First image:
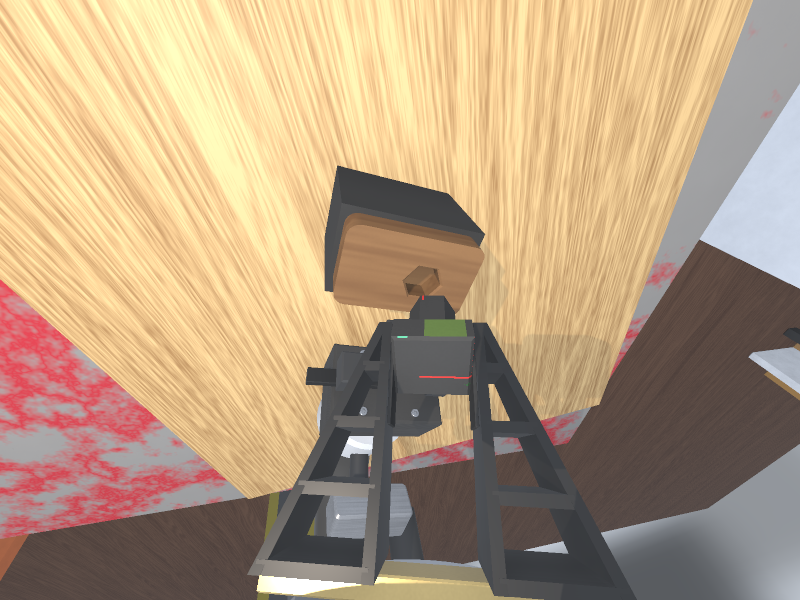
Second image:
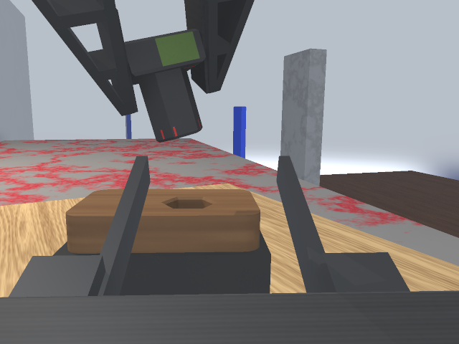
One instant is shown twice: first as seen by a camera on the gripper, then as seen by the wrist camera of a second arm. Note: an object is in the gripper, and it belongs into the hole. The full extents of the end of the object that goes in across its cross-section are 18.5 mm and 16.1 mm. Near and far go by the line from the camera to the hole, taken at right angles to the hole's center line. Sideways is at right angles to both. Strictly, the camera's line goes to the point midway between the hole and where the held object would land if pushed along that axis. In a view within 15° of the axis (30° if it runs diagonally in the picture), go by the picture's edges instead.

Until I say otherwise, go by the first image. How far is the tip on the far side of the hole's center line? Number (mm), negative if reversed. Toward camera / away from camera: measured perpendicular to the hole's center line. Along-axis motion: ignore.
-3.7
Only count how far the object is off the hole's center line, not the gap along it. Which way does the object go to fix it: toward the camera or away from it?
Away from the camera, 3.7 mm.
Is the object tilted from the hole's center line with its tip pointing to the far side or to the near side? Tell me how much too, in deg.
Far side, 10°
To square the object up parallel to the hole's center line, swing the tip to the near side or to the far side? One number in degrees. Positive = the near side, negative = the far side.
10
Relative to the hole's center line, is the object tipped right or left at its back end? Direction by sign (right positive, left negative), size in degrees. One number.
-13
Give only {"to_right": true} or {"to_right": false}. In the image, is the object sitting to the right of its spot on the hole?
{"to_right": false}
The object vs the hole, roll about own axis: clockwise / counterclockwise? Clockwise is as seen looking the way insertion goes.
Counterclockwise
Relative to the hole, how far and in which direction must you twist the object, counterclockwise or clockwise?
Twist it 20° clockwise.
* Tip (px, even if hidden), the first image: [432, 310]
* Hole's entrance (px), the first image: [423, 283]
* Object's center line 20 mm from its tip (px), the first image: [432, 341]
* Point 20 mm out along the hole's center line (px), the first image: [434, 308]
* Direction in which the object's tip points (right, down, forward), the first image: [0.08, -0.54, 0.84]
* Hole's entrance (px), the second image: [189, 202]
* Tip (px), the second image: [180, 136]
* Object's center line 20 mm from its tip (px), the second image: [165, 83]
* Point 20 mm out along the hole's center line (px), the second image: [188, 149]
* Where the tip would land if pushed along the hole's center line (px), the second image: [181, 200]
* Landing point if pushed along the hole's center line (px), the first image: [418, 278]
